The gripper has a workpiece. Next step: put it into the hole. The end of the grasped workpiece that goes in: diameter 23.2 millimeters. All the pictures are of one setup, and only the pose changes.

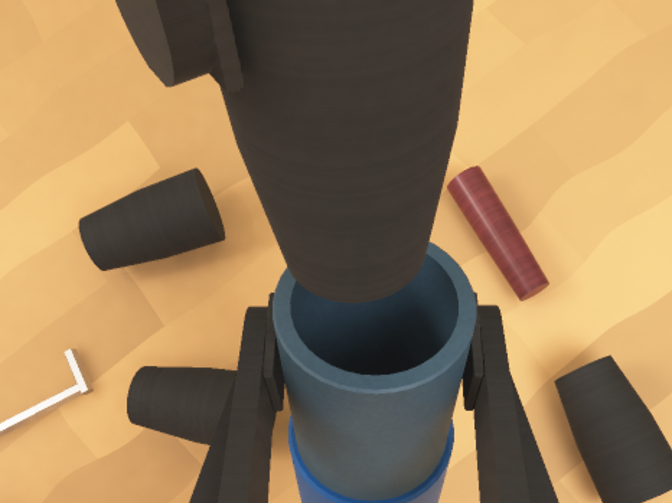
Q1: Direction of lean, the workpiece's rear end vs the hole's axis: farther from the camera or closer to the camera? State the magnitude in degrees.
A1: 1 degree farther
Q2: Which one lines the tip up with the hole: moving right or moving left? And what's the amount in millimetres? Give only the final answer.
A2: 2.7 mm right
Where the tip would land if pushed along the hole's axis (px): (356, 303)
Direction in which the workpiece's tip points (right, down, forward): [0.02, 0.55, 0.83]
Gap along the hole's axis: 12.4 mm

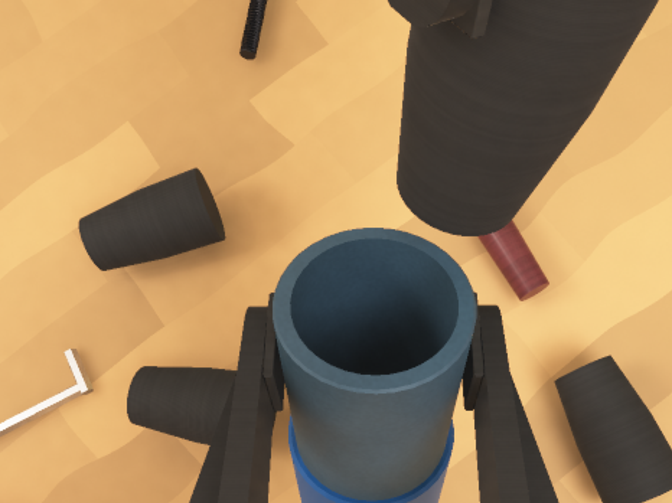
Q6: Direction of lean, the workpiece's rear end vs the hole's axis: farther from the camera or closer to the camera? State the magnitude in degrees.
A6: 2 degrees closer
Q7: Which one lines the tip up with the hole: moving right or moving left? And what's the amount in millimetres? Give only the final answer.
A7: 10.3 mm left
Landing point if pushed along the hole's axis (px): (451, 230)
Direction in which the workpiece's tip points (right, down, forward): [-0.16, 0.49, 0.86]
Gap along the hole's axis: 9.4 mm

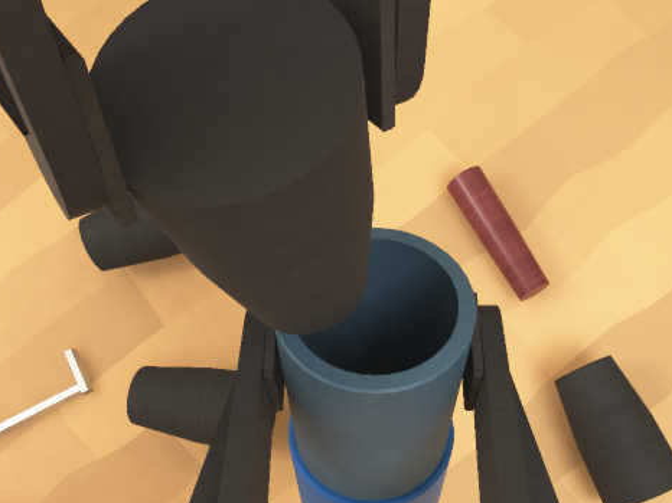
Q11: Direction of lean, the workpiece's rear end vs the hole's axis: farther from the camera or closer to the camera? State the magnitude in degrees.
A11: 14 degrees closer
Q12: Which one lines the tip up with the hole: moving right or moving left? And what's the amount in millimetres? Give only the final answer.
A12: 9.8 mm right
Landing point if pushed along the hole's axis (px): (305, 285)
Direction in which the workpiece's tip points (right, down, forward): [0.07, 0.32, 0.95]
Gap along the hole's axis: 2.5 mm

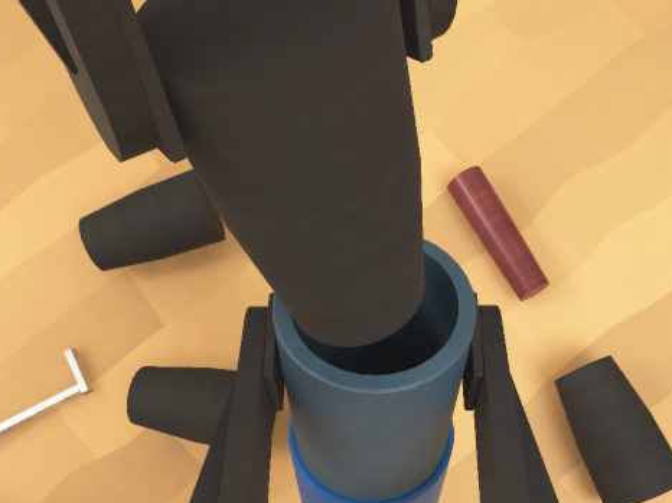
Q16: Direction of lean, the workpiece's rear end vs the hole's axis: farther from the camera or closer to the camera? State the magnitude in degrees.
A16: 4 degrees farther
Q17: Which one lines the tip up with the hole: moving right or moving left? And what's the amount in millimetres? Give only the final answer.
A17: 2.4 mm right
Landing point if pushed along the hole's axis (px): (357, 315)
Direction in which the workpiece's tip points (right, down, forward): [0.19, 0.58, 0.79]
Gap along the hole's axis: 5.4 mm

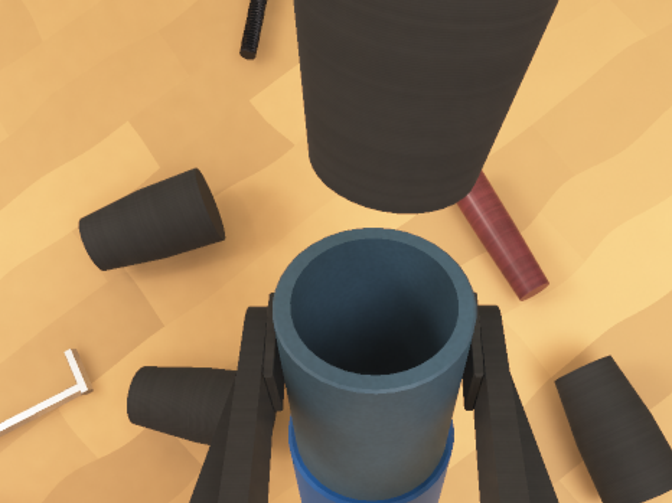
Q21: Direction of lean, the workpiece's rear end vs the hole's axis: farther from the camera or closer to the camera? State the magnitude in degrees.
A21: 6 degrees farther
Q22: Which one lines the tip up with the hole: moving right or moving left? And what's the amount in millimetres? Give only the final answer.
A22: 1.7 mm left
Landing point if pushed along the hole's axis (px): (386, 314)
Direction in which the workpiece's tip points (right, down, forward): [-0.12, 0.62, 0.78]
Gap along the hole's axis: 29.0 mm

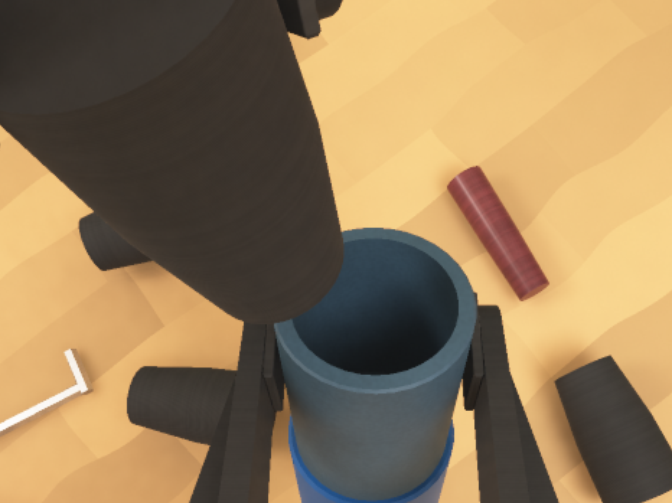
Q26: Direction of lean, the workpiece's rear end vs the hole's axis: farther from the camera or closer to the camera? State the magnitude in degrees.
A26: 8 degrees closer
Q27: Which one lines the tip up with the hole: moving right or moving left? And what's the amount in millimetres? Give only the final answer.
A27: 13.0 mm right
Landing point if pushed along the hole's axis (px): (283, 315)
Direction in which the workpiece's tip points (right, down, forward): [0.19, 0.39, 0.90]
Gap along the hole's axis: 12.4 mm

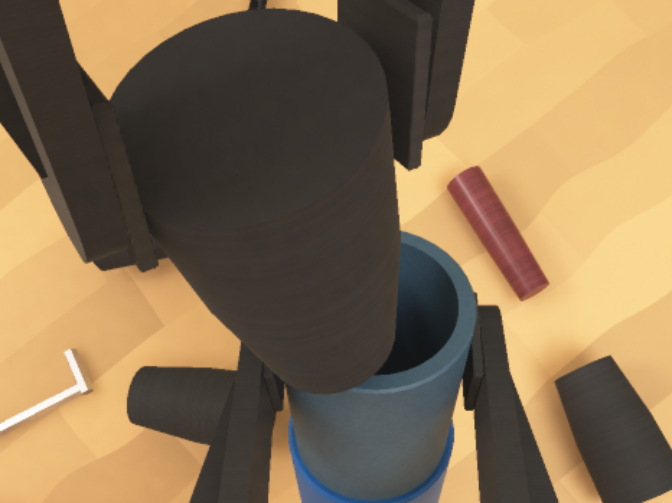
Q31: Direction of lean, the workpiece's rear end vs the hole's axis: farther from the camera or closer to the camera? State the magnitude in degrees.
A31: 5 degrees closer
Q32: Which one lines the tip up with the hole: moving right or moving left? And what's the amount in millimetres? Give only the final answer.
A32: 6.5 mm right
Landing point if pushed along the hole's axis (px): (329, 340)
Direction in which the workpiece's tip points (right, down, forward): [0.12, 0.45, 0.89]
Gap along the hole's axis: 2.0 mm

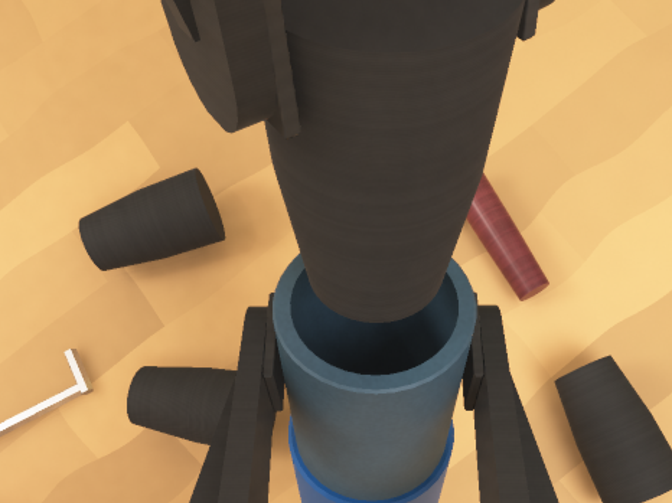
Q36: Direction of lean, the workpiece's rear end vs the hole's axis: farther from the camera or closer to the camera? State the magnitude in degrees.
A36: 0 degrees
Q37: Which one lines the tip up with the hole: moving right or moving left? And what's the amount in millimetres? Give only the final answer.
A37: 0.0 mm
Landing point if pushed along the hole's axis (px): (374, 302)
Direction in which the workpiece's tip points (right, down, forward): [-0.02, 0.54, 0.84]
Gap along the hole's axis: 8.1 mm
